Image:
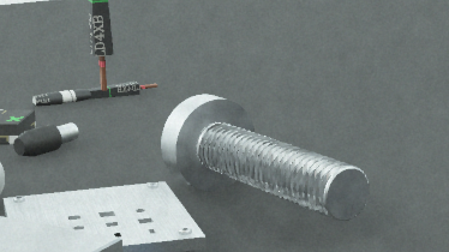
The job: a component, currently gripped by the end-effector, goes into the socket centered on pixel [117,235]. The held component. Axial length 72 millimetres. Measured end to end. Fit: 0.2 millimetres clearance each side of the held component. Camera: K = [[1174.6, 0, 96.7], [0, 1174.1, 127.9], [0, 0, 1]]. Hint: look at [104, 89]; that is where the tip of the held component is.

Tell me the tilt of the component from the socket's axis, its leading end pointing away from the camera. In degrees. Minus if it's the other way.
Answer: -1

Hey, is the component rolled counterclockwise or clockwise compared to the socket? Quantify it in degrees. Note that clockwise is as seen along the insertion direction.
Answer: Hard to tell from this view: somewhere between 12° clockwise and 34° counterclockwise. A closer look or another angle would help.

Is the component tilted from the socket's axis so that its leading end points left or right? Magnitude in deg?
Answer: 0°

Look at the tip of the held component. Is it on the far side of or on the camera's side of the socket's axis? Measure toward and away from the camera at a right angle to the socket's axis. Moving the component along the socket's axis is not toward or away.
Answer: Far side

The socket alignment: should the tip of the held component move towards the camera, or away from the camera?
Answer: Towards

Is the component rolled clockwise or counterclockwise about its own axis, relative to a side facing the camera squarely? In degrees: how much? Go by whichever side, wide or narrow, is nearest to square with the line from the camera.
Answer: Can't tell exactly from this view: somewhere between 24° clockwise and 23° counterclockwise. A closer look or another angle would help.

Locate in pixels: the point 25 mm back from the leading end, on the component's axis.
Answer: [99, 12]

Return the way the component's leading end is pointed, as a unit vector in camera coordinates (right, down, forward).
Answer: [0.06, 0.97, 0.23]

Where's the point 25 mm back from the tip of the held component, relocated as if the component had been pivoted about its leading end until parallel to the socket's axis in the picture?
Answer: [99, 13]

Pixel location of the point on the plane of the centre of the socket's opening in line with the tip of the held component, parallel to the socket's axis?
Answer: [112, 227]

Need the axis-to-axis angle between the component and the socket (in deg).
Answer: 1°
